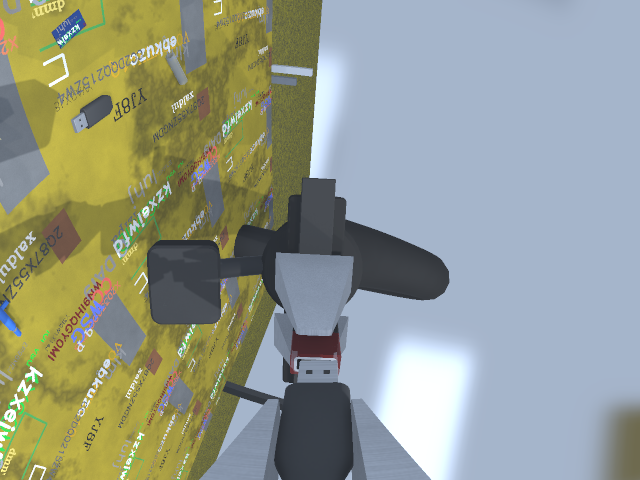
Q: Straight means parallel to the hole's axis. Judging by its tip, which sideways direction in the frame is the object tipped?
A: Right

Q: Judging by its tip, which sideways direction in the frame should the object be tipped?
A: Left

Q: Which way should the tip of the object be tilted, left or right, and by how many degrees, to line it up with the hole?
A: Left, 2.6 degrees

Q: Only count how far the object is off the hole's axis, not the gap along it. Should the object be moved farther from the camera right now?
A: Yes

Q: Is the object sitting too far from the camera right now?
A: No

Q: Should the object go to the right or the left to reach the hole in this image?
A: The left

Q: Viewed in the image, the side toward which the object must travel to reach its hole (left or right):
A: Left

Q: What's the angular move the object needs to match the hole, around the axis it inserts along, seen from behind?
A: 6.6 degrees clockwise

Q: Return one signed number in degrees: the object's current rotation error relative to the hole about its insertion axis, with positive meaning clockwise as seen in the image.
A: -6.6

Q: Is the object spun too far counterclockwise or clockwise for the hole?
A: Counterclockwise
